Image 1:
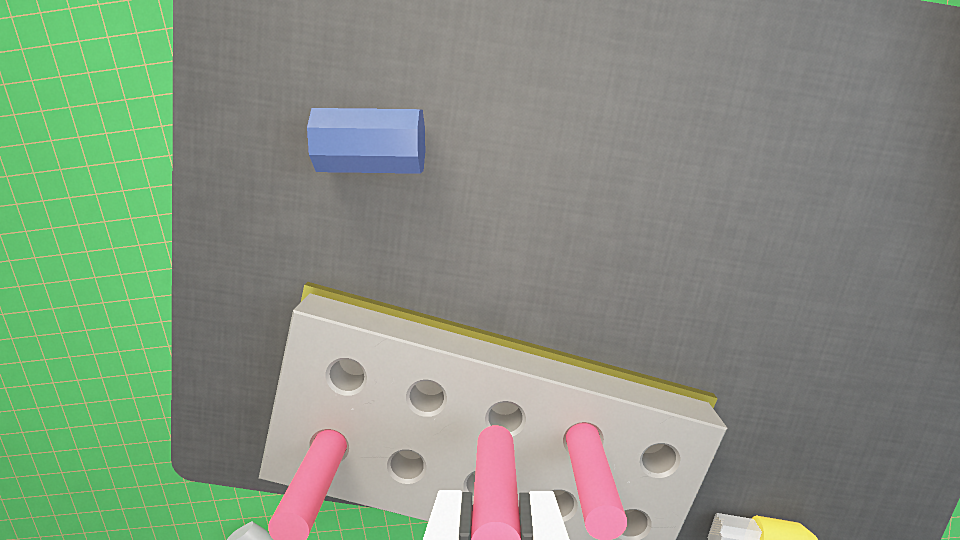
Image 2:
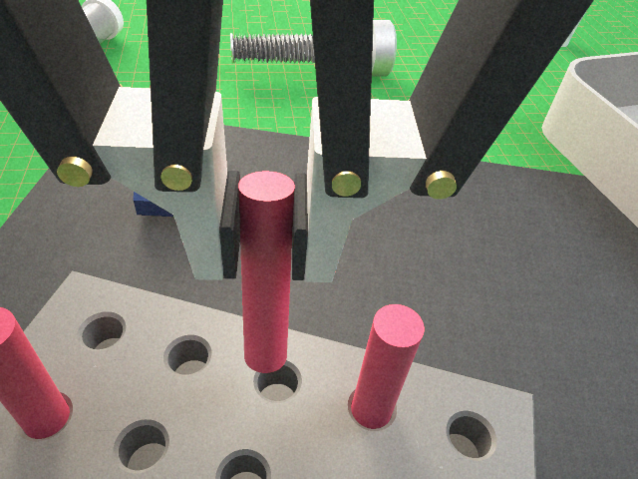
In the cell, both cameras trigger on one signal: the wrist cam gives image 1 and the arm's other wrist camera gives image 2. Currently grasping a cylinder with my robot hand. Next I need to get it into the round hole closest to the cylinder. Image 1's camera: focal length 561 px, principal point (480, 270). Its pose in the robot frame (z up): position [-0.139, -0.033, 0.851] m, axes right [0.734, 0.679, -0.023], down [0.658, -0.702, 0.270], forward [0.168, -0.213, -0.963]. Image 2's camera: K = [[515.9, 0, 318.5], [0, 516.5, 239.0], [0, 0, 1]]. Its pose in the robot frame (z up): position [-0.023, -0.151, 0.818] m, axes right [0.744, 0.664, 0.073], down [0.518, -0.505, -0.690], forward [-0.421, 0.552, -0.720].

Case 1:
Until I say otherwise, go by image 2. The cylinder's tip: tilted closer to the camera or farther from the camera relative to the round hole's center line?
Closer
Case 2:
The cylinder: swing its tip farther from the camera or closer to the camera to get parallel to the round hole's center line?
Farther
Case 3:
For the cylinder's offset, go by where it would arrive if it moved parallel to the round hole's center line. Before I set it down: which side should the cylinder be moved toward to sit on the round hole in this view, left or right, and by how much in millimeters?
Right, 3.3 millimeters
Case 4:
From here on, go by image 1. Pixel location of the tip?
(495, 442)
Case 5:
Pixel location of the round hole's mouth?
(505, 419)
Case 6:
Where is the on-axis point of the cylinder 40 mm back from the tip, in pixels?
(495, 517)
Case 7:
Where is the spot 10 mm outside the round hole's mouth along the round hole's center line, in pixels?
(506, 436)
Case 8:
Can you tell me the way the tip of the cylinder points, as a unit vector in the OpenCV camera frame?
[0.03, -0.12, 0.99]
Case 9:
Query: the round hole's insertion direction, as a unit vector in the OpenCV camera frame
[0.02, -0.27, 0.96]
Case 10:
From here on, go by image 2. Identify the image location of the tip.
(265, 355)
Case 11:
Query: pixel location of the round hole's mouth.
(277, 380)
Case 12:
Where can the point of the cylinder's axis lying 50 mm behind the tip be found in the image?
(266, 188)
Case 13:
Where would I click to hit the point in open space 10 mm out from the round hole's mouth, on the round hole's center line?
(278, 361)
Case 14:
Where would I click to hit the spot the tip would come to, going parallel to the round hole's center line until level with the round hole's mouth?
(265, 380)
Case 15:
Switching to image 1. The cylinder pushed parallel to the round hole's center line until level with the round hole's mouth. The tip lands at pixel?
(495, 419)
